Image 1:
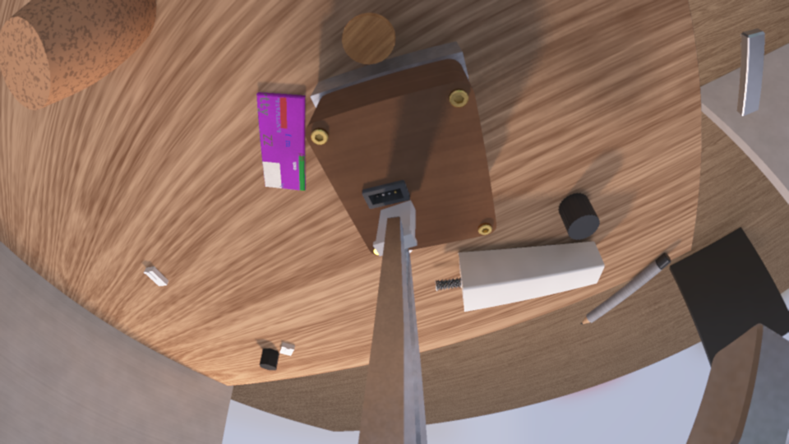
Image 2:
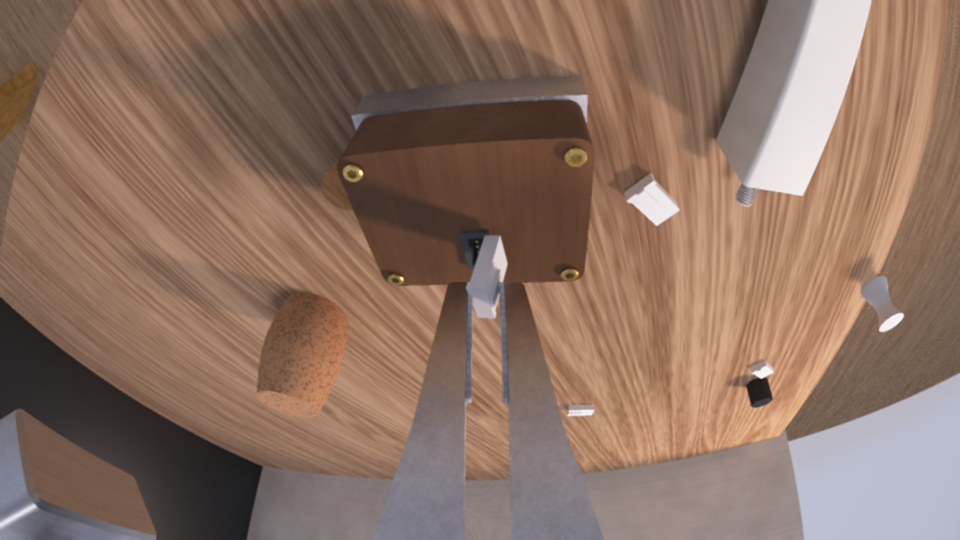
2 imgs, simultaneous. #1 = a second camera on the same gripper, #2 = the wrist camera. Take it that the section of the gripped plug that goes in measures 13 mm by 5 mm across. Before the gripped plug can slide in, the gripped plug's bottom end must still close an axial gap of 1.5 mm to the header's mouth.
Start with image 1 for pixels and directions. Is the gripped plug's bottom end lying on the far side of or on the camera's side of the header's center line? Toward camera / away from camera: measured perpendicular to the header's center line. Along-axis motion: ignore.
Far side
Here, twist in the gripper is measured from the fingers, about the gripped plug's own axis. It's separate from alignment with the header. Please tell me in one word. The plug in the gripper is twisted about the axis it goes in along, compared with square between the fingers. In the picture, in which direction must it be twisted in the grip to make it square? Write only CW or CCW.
CW
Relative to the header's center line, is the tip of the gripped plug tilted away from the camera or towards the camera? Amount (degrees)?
Away, 9°
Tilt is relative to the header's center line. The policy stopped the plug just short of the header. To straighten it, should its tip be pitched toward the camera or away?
Its tip should be pitched toward the camera.
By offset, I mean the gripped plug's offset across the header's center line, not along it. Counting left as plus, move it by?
5 mm
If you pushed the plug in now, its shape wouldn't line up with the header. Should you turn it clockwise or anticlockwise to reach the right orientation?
Turn it clockwise.
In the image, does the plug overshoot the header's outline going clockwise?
No.
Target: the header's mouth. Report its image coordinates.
(386,196)
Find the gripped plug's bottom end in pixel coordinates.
(398,209)
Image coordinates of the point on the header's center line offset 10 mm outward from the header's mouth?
(385,214)
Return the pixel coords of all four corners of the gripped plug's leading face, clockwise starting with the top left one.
(380,209), (410,199), (415,209), (386,219)
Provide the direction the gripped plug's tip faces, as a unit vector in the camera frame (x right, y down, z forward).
[0.06, -0.59, 0.81]
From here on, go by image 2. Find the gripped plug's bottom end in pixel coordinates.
(496,249)
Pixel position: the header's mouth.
(477,252)
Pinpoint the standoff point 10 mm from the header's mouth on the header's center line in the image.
(475,275)
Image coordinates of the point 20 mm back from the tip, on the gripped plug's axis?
(482,297)
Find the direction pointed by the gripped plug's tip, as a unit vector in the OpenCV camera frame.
[0.23, -0.75, 0.62]
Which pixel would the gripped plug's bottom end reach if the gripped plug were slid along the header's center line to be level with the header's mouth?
(496,245)
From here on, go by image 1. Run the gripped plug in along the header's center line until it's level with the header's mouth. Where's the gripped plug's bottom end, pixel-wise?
(398,207)
